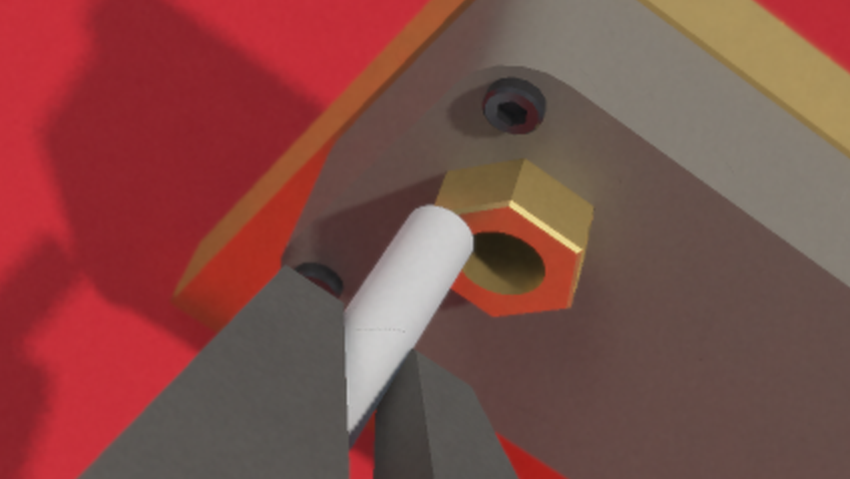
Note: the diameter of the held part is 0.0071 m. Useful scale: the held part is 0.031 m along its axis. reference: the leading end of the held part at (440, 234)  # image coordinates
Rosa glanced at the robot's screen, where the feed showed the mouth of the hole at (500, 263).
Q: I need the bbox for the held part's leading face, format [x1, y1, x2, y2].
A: [407, 205, 473, 263]

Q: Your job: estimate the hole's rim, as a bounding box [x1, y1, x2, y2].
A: [457, 231, 545, 295]

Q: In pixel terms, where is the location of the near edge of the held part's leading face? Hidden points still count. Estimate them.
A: (448, 210)

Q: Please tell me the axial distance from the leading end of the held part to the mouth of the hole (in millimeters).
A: 2.5

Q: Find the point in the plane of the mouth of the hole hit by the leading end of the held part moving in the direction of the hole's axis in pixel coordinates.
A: (446, 216)

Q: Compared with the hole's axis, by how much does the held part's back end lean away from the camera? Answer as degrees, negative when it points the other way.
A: -4

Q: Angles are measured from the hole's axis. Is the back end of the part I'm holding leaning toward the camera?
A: Yes.

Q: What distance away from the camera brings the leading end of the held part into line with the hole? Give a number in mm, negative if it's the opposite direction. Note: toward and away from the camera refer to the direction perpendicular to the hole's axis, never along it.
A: +3.9

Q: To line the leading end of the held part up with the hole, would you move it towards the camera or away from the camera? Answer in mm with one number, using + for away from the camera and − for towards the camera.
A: +3.9

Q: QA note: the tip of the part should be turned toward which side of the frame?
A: Left

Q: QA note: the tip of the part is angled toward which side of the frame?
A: Right
